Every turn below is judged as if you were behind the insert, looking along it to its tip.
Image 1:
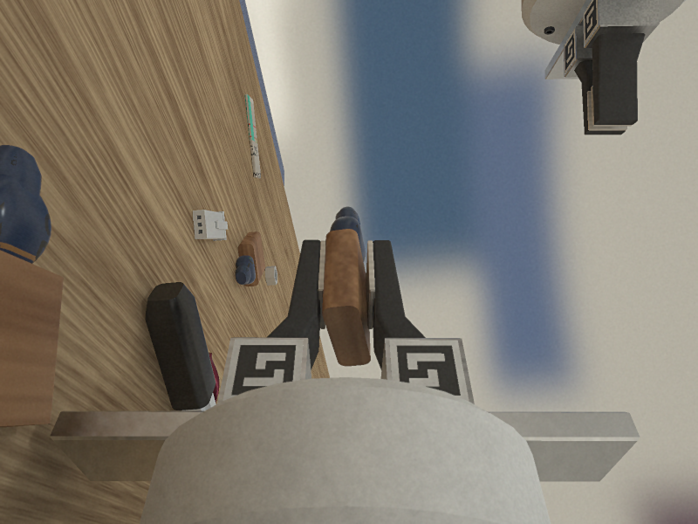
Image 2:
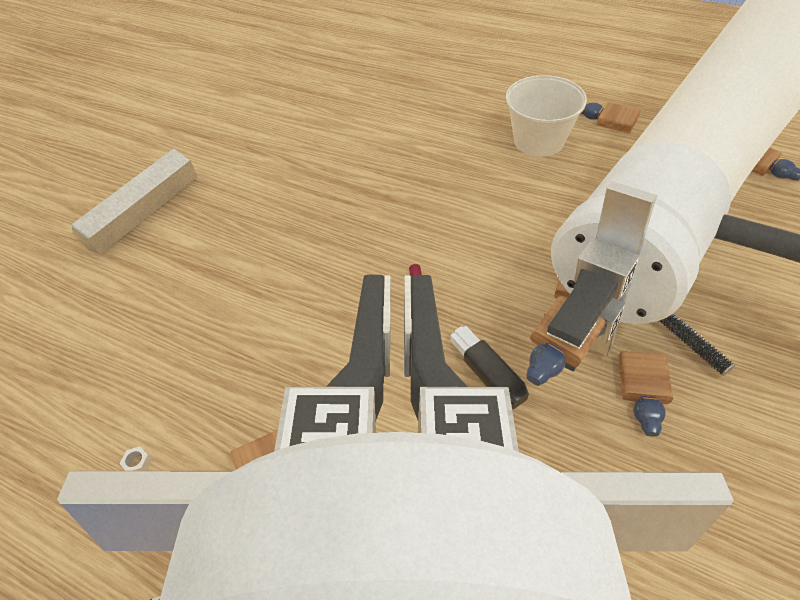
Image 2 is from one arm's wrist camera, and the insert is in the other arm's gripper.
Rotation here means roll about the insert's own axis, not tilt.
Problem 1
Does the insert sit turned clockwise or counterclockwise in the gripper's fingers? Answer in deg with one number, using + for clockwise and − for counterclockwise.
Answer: -10
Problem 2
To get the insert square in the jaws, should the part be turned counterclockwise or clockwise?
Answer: clockwise
